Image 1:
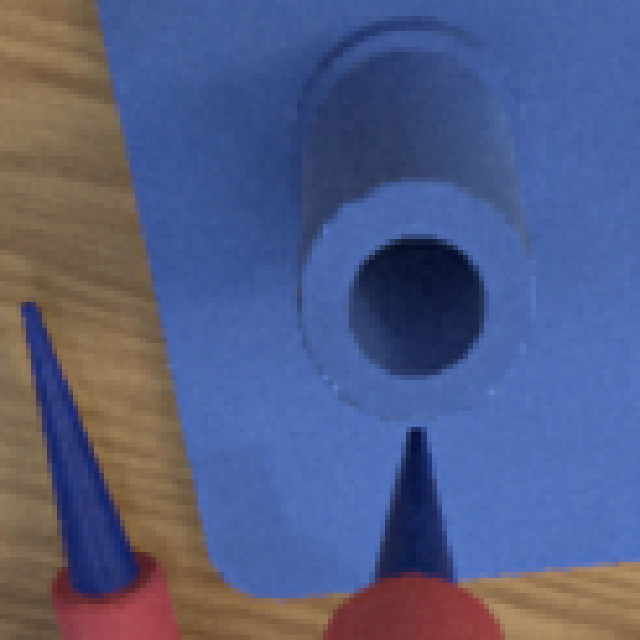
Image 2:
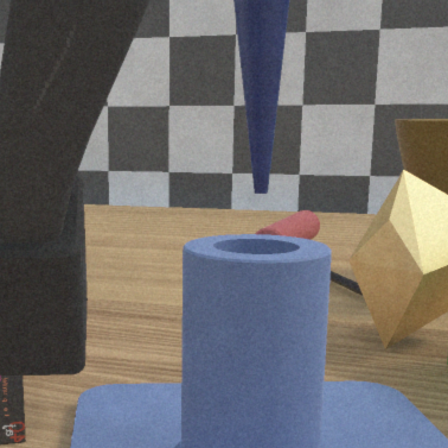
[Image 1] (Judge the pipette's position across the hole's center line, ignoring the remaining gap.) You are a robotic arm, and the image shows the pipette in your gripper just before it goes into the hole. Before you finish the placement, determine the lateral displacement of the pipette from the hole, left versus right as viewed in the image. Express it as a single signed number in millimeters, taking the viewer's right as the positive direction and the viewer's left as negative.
-0.8 mm

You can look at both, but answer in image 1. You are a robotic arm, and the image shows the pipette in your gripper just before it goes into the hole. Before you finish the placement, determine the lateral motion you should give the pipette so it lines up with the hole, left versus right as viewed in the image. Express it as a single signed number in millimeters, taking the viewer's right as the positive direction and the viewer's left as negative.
+0.8 mm

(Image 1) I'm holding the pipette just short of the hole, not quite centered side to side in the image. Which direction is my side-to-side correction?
Rightward.

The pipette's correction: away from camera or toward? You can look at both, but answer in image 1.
Toward the camera.

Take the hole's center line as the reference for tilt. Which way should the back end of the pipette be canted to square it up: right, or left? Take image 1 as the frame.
It should be canted right.

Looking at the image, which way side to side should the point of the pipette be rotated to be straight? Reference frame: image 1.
Left
